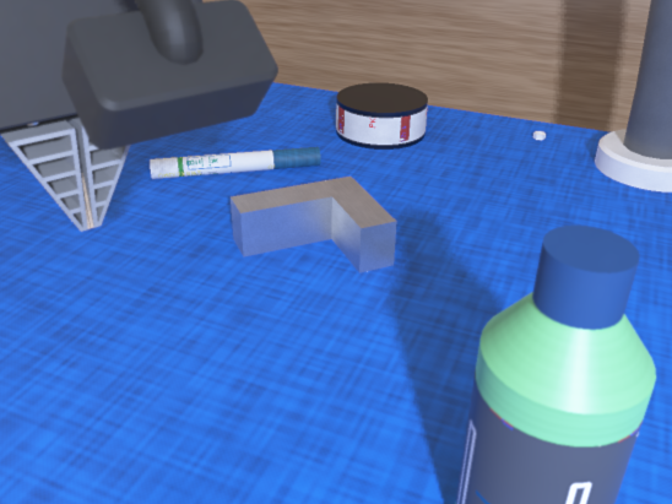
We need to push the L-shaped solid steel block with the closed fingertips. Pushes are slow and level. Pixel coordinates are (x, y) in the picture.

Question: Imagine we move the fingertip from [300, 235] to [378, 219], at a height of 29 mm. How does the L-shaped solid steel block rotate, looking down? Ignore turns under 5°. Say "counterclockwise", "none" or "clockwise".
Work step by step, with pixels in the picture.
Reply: In the picture, it goes mostly right.
The center of mass is at [320, 220]. Projected to the push's height, it's at [320, 205].
The push's line passes below the center of mass.
Pushing right, below the center of mass, turns it counterclockwise.
Answer: counterclockwise
